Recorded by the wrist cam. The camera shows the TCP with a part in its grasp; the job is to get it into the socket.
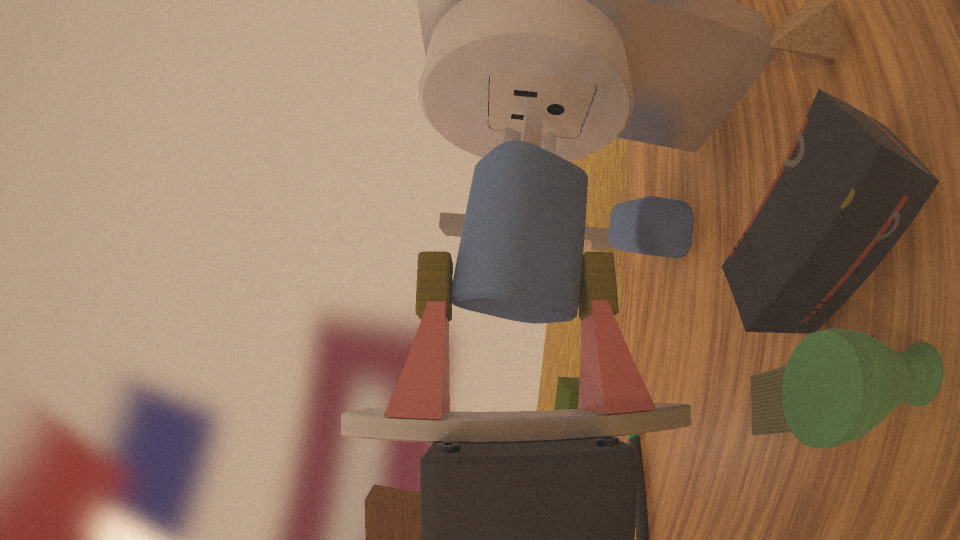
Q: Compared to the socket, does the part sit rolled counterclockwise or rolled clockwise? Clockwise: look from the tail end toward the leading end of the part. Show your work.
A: Across its leading end, its midline runs from (515, 117) to (555, 137)
Matched to the socket, that would run from (511, 124) to (560, 132)
So it's rolled about 28° clockwise
Answer: Clockwise

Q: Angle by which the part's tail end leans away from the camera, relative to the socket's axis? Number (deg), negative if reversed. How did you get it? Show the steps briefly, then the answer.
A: Leading end at (536, 127)
50 mm back along its center line: (517, 271)
If it were straight, that would be at (529, 272)
The difference has a component of 0.2 px away from the camera
At about 0.97 px/mm, that's 0.2 / 0.97 = 0.2 mm
Its tail end leans asin(0.2 / 50) = 0° that way
Answer: 0

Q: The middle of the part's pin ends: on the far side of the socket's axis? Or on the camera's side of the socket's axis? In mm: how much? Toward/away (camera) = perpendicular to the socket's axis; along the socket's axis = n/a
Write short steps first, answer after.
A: Leading end at (536, 127), socket at (538, 107)
Gap along the axis ≈ 7.3 mm
Pushed straight in, it lands at (536, 111)
Its miss has a component of 3.8 px away from the camera
Scale that way ≈ 1.84 px/mm
Offset = 3.8 / 1.84 = 2.1 mm
Answer: 2.1 mm to the far side

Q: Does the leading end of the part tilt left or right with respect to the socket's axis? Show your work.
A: Leading end at (536, 127)
50 mm back along its center line: (517, 271)
If it were straight, that would be at (529, 272)
The difference has a component of 11.9 px left
At about 3.54 px/mm, that's 11.9 / 3.54 = 3.4 mm
Its tail end leans asin(3.4 / 50) = 4° that way, so its leading end points right
Answer: Right

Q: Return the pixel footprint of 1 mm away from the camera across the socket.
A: 1.9
